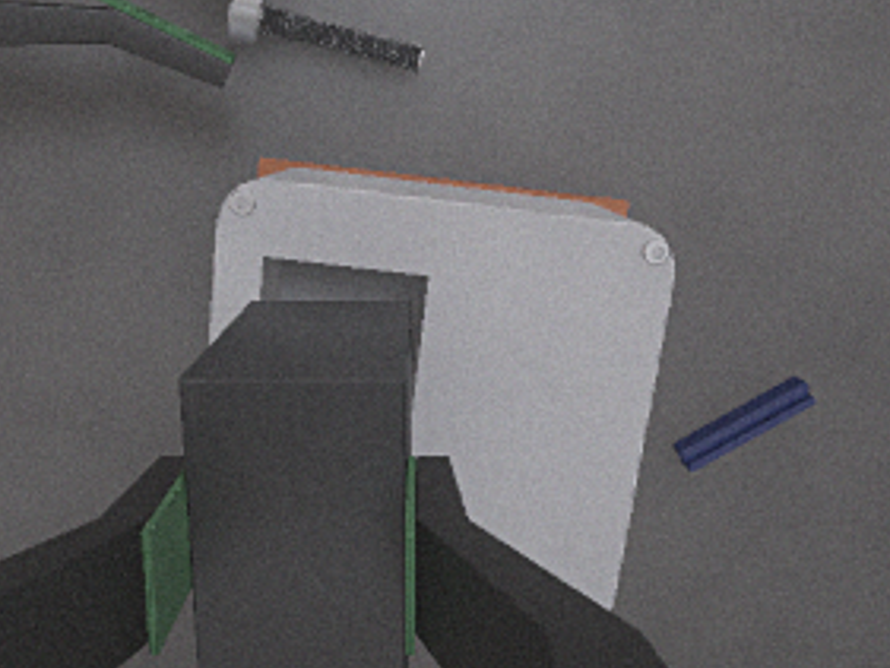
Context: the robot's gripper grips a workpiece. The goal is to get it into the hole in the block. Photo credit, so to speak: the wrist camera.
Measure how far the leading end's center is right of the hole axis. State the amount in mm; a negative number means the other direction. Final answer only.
2
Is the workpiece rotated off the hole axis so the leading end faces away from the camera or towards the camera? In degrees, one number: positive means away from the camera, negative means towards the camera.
-0.6
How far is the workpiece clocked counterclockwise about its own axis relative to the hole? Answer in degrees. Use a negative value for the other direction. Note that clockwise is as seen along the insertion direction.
6.8
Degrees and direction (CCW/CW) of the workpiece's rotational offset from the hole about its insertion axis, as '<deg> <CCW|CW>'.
6.8 CCW
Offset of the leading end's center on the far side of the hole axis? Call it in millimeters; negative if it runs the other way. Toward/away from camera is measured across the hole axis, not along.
5
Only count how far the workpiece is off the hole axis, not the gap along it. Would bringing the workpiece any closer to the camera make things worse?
No
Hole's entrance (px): [333, 393]
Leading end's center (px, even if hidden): [334, 424]
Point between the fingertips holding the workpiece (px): [305, 507]
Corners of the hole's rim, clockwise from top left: [262, 256], [429, 275], [398, 522], [243, 505]
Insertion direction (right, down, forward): [-0.01, -0.24, 0.97]
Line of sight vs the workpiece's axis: 18.6 deg
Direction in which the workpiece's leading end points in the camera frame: [0.00, -0.25, 0.97]
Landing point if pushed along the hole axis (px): [337, 414]
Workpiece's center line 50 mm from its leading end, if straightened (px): [310, 512]
